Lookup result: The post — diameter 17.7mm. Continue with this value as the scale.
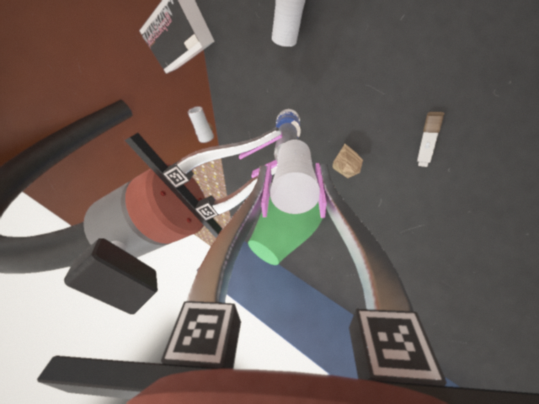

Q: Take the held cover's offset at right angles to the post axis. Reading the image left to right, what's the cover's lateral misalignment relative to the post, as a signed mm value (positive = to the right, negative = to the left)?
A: +6 mm
